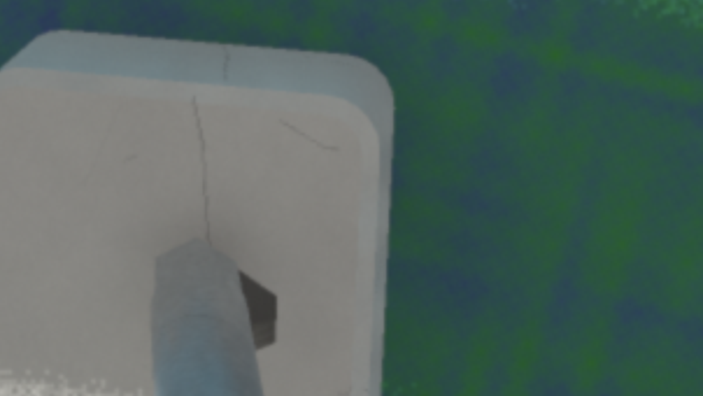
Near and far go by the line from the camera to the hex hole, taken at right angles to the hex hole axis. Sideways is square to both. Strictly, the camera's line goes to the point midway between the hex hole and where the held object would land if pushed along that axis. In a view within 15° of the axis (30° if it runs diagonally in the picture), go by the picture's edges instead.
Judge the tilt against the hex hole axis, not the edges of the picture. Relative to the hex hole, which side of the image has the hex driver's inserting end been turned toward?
Left
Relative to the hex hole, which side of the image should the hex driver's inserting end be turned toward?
Right
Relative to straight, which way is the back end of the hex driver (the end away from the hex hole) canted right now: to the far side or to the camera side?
Camera side
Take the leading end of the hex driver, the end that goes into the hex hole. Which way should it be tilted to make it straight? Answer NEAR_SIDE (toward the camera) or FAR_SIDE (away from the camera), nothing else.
NEAR_SIDE
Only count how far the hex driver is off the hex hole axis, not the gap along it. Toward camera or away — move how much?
2.0 mm away from the camera.
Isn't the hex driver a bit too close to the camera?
Yes
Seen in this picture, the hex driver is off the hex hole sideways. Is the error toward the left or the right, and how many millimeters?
Toward the left, 4.7 mm
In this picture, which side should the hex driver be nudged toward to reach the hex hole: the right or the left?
It should be nudged toward the right.
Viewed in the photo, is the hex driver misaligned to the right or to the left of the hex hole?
Left
